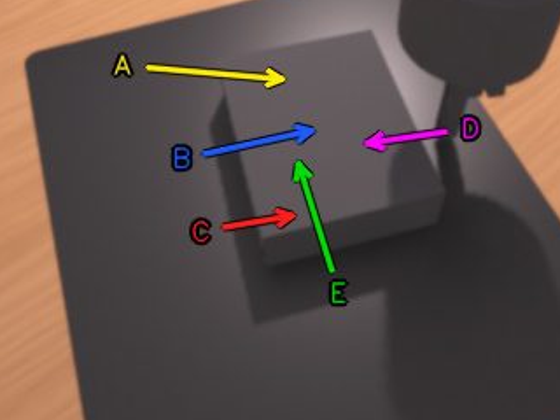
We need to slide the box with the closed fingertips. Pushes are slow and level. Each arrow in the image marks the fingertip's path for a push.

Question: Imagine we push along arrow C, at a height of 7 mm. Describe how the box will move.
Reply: It slides, and turns counterclockwise by about 15° (seen from above).

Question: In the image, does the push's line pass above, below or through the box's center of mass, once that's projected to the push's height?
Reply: Below it

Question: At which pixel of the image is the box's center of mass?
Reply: (323, 138)

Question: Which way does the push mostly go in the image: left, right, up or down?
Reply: right

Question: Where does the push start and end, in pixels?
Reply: From (224, 227) to (292, 215)
